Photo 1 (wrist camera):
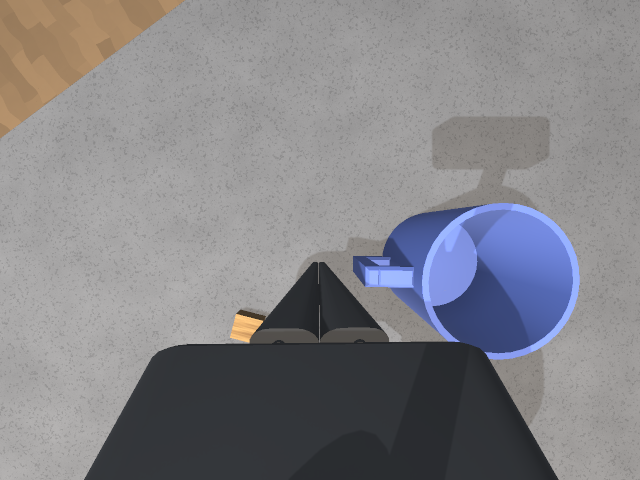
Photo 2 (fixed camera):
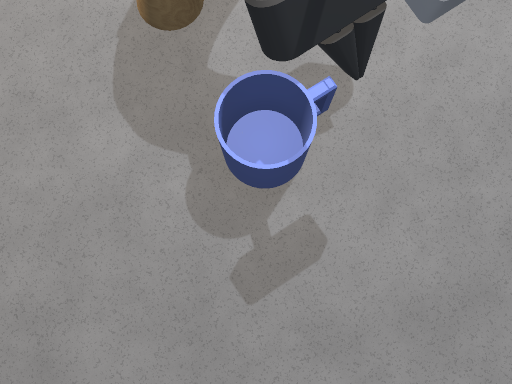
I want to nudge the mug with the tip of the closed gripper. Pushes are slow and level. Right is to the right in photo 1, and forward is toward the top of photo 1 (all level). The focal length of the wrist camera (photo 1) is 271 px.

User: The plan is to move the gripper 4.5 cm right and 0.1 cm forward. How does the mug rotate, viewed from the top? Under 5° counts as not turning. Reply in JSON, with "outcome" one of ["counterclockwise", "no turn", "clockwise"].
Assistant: {"outcome": "no turn"}

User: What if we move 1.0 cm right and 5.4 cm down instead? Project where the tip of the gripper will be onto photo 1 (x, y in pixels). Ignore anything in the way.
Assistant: (330, 261)

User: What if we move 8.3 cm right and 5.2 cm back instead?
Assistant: (443, 348)
